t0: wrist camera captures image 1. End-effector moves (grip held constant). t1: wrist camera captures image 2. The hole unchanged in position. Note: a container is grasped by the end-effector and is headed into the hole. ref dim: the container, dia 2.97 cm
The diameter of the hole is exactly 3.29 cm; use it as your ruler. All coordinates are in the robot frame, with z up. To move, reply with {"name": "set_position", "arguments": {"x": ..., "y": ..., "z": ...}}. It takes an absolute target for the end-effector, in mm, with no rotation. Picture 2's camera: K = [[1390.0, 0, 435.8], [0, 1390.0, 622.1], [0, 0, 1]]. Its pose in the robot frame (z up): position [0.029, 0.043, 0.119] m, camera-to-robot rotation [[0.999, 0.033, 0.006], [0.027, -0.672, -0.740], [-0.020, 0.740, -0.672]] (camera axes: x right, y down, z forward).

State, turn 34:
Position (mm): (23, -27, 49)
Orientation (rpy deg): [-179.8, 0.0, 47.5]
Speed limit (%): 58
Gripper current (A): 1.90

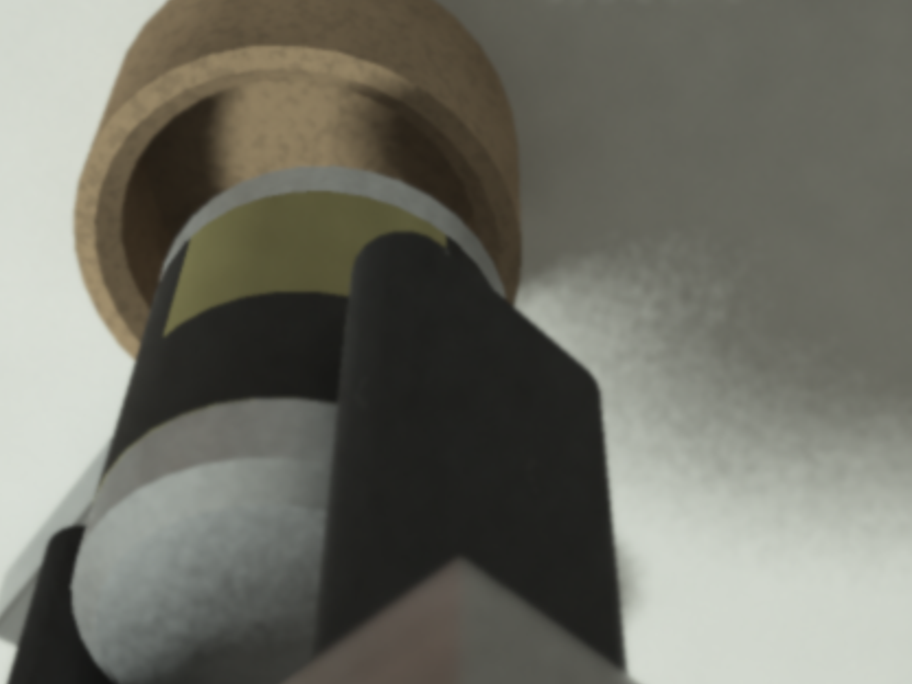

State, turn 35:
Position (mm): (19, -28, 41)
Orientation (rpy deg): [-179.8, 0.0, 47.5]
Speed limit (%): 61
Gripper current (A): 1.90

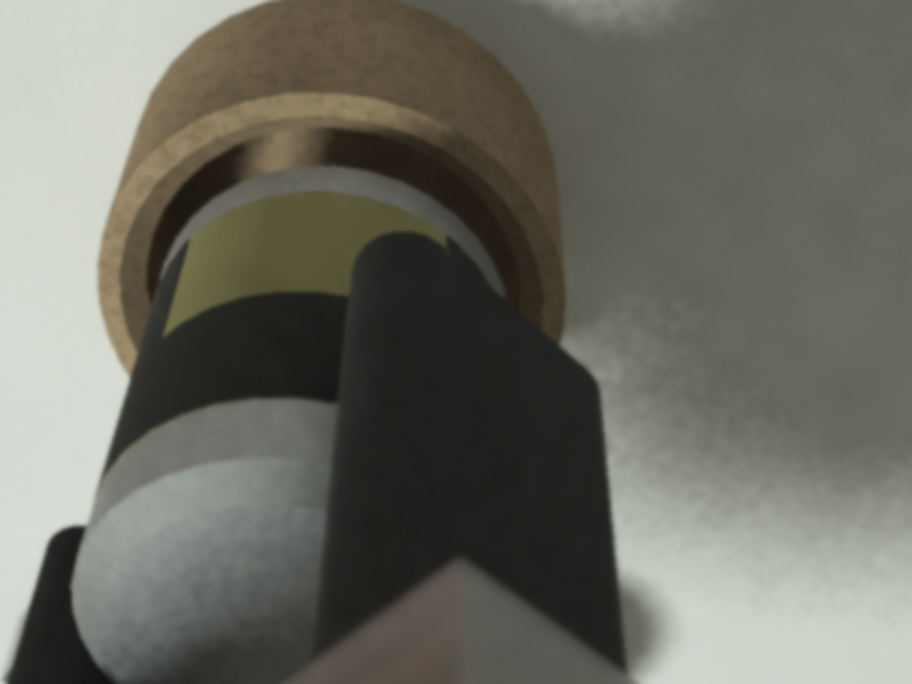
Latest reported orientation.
[-179.8, 0.0, 47.5]

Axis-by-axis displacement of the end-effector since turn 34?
(-4, -1, -8)

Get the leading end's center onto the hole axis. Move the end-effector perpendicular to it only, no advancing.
{"name": "set_position", "arguments": {"x": 19, "y": -29, "z": 41}}
